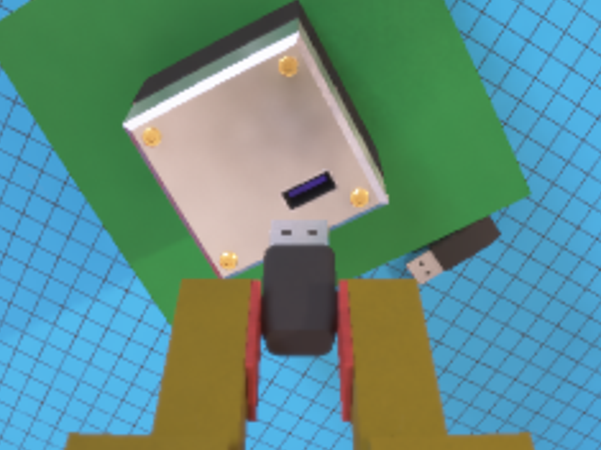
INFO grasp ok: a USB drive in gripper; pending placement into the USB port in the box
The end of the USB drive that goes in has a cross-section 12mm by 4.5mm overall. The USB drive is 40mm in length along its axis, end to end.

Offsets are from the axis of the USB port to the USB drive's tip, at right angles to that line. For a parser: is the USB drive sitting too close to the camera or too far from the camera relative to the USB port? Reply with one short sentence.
It is too close to the camera.

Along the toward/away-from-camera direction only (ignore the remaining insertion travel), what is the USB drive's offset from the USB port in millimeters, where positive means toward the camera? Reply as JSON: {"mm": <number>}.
{"mm": 2}

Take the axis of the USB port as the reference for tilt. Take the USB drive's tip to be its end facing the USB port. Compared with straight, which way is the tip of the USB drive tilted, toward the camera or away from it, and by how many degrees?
Toward the camera, 5°

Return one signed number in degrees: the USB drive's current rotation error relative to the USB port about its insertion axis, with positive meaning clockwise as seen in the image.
28

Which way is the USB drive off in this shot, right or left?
It's off to the left.

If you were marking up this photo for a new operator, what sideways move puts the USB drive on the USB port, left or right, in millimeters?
Right, 3 mm

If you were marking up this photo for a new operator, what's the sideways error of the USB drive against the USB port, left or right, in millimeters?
Left, 3 mm
